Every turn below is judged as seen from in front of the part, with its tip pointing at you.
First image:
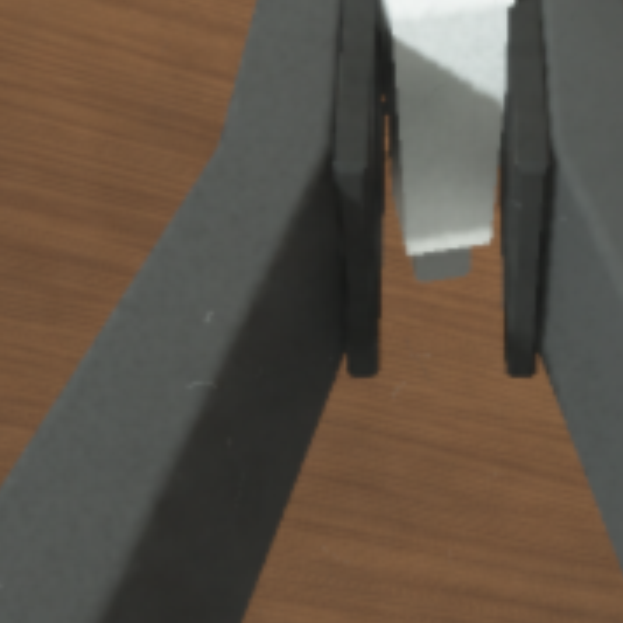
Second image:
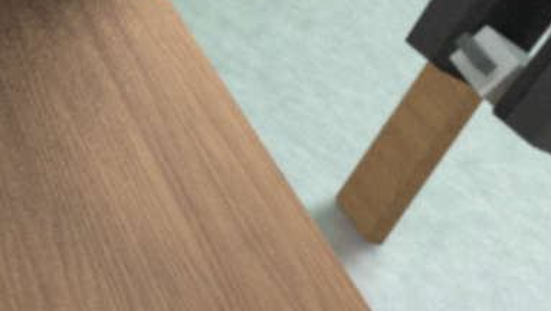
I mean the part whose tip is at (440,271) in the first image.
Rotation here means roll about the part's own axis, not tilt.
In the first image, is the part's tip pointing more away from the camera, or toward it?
away
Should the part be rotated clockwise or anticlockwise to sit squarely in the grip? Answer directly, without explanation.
anticlockwise
